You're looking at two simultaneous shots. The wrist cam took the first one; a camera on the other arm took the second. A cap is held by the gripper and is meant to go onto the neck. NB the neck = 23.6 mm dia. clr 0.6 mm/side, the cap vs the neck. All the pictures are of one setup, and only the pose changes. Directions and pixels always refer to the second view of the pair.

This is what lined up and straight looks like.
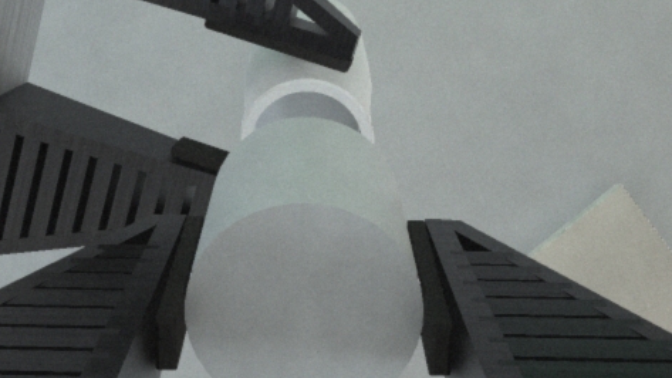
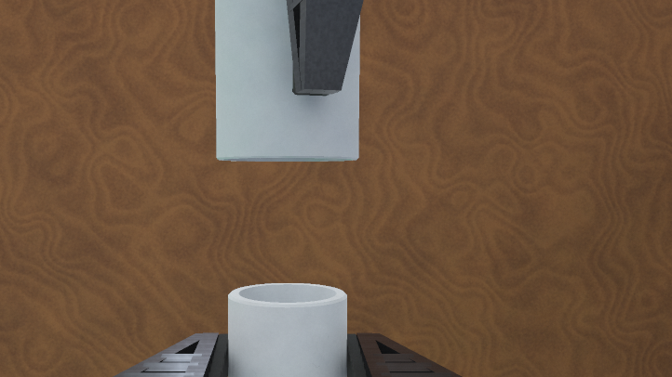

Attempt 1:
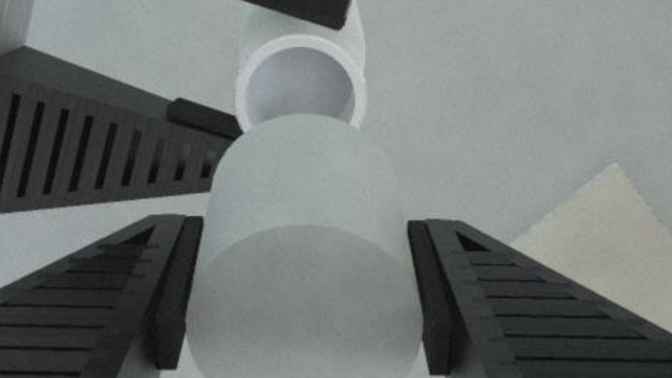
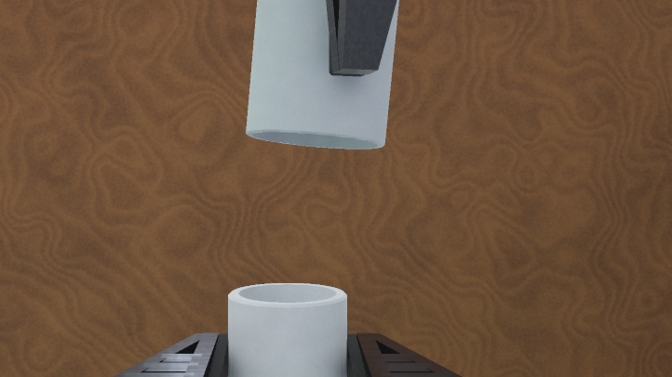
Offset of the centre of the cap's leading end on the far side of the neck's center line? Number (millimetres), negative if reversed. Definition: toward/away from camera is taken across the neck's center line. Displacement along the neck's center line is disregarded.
2.7
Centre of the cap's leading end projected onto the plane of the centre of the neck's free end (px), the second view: [314, 290]

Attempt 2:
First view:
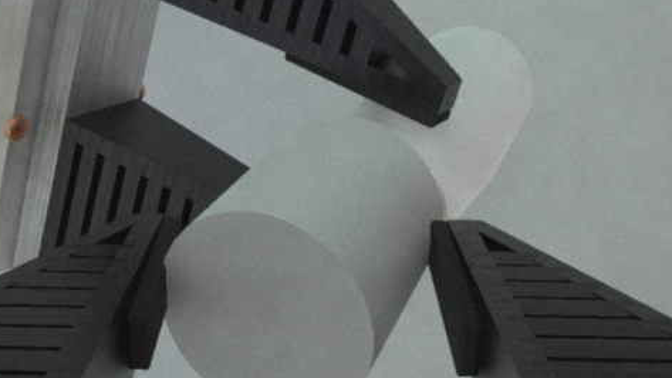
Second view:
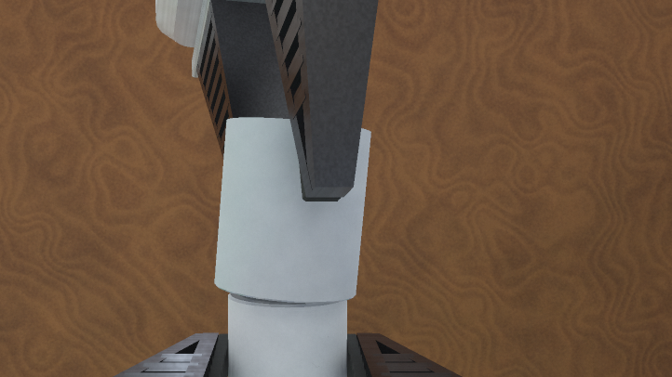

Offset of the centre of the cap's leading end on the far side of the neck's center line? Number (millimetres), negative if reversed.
-2.2
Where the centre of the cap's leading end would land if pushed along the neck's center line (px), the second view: [285, 294]

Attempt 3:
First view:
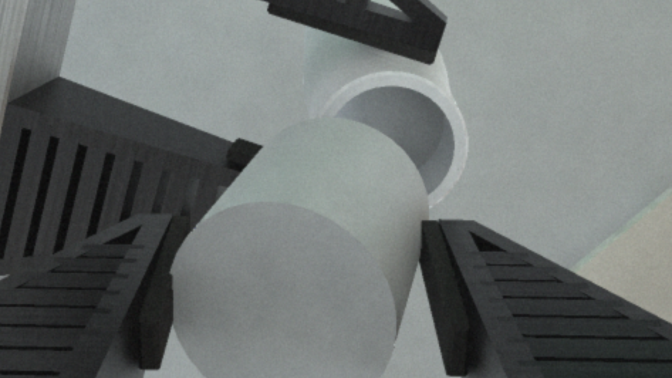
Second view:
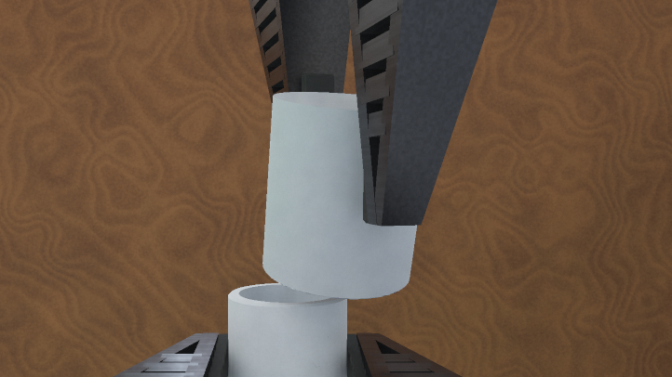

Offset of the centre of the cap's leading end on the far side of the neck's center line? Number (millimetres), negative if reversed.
-5.6
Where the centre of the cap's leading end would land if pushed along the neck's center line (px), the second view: [335, 298]
